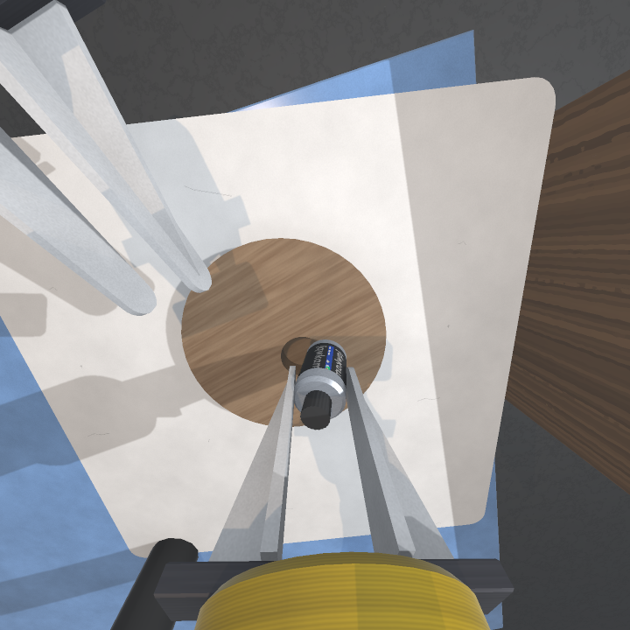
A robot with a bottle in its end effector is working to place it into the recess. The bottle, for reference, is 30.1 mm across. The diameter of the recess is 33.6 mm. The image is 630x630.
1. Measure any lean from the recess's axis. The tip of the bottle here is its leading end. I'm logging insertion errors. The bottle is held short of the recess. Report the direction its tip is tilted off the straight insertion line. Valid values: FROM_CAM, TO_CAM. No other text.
TO_CAM
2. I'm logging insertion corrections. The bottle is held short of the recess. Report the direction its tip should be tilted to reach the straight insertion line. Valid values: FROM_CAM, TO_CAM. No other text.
FROM_CAM
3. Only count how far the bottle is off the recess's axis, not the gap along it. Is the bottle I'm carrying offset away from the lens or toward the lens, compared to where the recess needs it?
It's offset toward the lens.
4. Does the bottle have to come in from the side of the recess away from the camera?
No
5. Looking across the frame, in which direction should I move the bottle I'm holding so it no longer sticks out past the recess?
To the left.
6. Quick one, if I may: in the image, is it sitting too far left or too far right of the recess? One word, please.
right
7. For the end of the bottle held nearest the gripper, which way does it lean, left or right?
left
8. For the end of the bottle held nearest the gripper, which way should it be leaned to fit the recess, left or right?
right
